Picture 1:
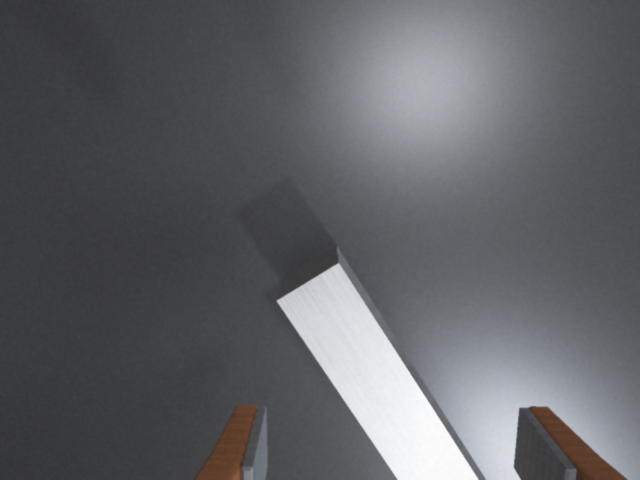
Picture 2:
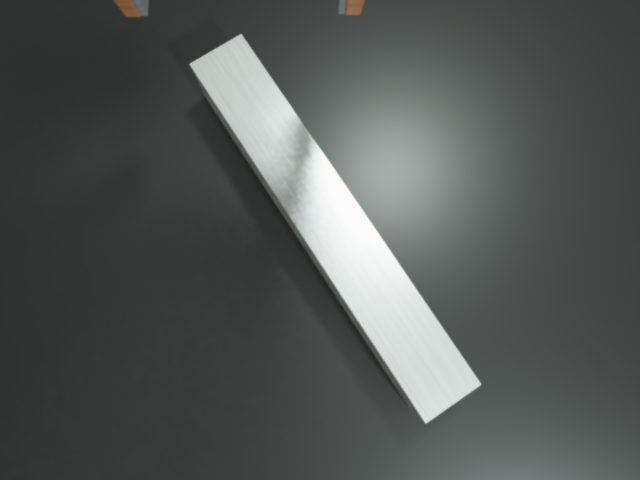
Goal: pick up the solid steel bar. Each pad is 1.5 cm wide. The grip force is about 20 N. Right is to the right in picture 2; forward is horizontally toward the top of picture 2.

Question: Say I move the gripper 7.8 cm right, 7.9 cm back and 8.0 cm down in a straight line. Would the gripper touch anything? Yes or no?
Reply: Yes
